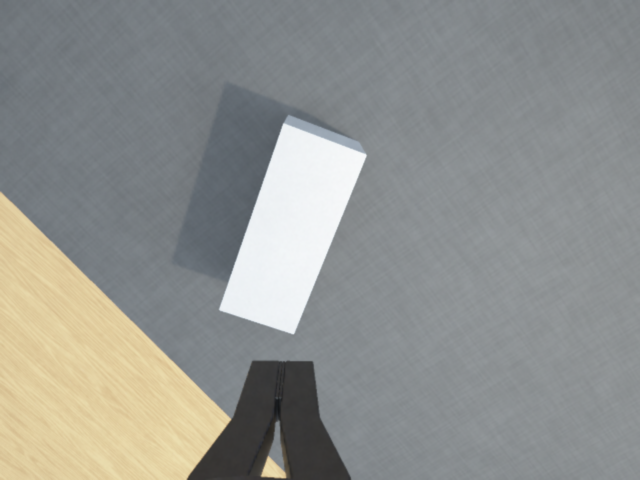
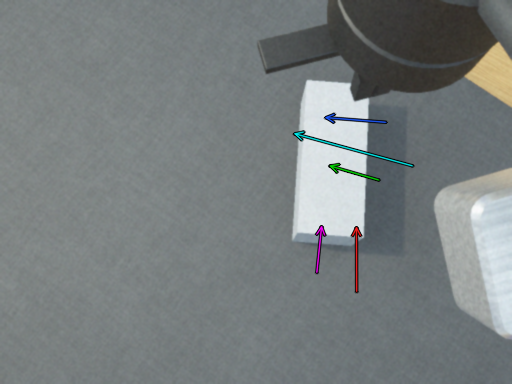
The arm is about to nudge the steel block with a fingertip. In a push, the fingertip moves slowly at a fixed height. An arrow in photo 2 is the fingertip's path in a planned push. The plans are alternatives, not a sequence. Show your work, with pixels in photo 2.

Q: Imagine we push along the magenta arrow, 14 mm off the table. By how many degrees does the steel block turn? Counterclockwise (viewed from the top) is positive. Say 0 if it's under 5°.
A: Center of mass: (329, 165)
Path: (316, 272) to (321, 226)
The line of the push goes through the center of mass.
That leaves almost no lever to turn it.
Answer: 0

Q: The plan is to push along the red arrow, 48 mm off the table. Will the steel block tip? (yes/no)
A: Center of mass: (329, 165)
Path: (356, 291) to (356, 227)
The push is 48 mm up, and the edge of the base is 71 mm past the center of mass.
Tipping takes table friction over about 1.5, and most tables have less.
Answer: no
